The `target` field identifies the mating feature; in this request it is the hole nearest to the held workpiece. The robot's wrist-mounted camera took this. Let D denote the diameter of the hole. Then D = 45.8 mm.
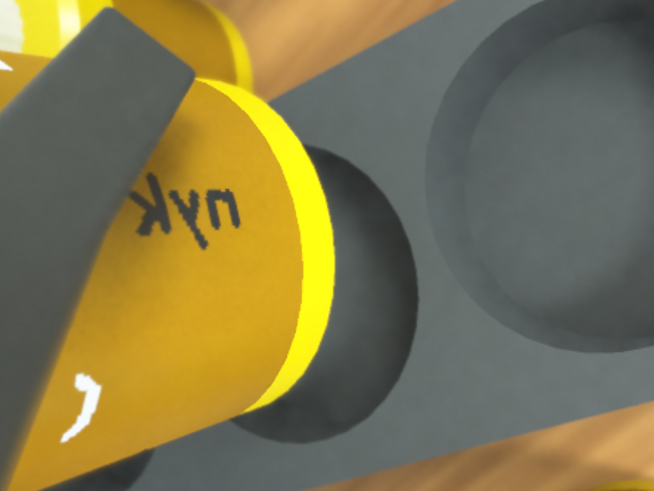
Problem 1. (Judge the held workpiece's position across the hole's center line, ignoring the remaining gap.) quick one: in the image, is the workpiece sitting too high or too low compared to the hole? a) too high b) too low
a

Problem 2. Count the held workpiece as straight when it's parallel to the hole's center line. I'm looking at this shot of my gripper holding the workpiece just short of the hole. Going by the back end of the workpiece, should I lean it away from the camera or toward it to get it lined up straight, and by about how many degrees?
Toward the camera, 8°

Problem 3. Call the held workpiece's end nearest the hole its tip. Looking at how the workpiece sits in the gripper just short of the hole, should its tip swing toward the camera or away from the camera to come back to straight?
Its tip should swing 8° away from the camera.

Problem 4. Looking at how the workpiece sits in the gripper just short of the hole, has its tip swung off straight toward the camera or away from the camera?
Its tip has swung 8° toward the camera.

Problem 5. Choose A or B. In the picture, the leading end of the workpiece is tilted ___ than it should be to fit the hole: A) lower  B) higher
B

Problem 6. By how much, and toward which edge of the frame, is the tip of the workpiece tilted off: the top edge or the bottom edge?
4° toward the top edge
